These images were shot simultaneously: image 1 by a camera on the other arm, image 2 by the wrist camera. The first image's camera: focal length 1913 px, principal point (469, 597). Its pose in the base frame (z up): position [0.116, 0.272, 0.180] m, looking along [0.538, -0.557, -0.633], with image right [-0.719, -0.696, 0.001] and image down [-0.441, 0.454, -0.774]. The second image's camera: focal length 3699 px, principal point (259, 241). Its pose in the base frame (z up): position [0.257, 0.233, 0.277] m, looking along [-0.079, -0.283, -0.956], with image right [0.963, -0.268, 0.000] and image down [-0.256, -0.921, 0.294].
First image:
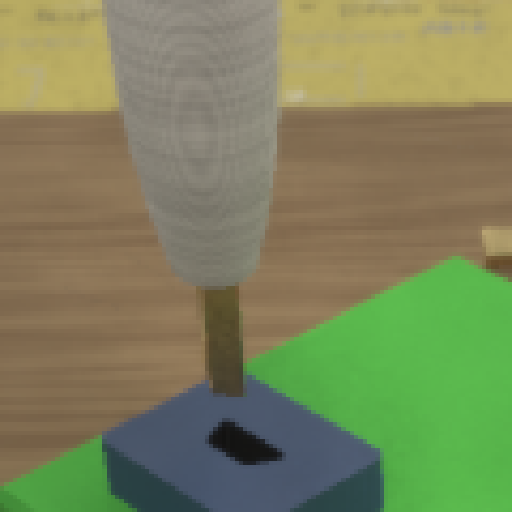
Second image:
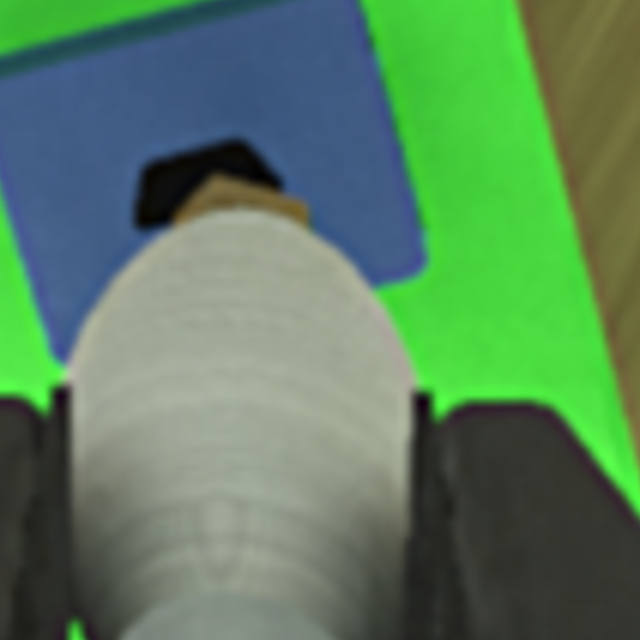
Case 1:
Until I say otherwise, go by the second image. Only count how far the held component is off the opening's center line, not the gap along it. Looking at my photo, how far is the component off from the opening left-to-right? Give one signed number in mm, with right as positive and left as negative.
+3.0 mm

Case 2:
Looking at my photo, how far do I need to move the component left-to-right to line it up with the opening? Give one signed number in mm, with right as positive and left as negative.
-3.0 mm

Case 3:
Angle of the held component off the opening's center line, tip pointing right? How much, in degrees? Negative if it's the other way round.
1

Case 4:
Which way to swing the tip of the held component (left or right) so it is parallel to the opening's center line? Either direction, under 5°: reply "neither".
neither

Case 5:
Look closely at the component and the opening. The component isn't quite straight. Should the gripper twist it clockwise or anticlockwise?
anticlockwise

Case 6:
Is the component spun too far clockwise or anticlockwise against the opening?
clockwise

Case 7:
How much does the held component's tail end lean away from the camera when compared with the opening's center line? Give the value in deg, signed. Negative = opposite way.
0
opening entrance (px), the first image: (241, 445)
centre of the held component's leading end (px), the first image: (224, 377)
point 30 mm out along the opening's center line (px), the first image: (215, 160)
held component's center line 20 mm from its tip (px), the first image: (207, 188)
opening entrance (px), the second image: (201, 182)
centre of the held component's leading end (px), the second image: (253, 214)
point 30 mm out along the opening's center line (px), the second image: (192, 352)
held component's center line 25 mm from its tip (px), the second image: (247, 361)
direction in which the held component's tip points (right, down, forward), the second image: [0.01, -0.30, 0.96]
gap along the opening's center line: 6.1 mm
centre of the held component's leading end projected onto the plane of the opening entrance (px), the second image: (253, 183)
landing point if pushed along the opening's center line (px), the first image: (229, 430)

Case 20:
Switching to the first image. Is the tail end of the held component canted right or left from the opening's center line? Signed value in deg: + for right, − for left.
0
